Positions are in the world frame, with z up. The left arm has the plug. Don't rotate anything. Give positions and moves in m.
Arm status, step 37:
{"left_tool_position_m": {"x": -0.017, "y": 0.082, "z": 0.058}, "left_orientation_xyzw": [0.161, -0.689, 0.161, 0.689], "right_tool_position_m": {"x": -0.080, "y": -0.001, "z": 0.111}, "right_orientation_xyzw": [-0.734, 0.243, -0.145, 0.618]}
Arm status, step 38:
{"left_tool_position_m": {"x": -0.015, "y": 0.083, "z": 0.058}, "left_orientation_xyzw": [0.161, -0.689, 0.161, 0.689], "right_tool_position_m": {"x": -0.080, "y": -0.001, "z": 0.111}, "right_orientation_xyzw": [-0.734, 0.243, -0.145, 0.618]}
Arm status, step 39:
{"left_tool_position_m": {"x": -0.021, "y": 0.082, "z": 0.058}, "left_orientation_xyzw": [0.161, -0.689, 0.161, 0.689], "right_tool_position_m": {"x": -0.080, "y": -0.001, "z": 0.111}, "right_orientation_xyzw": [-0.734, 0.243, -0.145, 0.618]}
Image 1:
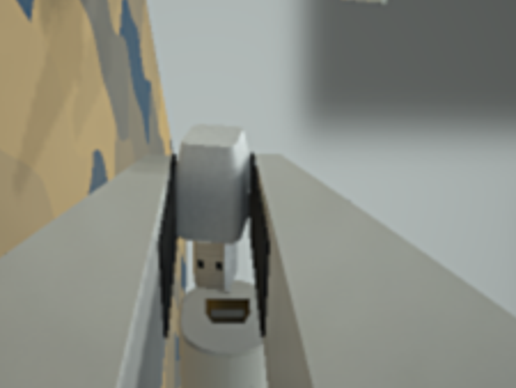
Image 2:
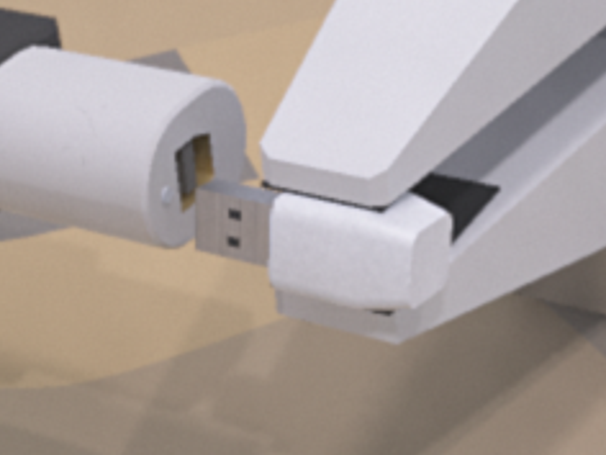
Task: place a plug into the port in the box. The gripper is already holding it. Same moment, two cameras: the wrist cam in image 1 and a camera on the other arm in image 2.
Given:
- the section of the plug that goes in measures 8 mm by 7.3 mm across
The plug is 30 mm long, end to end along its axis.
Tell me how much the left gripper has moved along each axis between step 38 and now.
{"x": -0.006, "y": -0.001, "z": 0.000}
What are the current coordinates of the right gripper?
{"x": -0.080, "y": -0.001, "z": 0.111}
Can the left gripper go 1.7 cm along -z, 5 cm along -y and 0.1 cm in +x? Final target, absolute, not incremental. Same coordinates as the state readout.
{"x": -0.020, "y": 0.032, "z": 0.041}
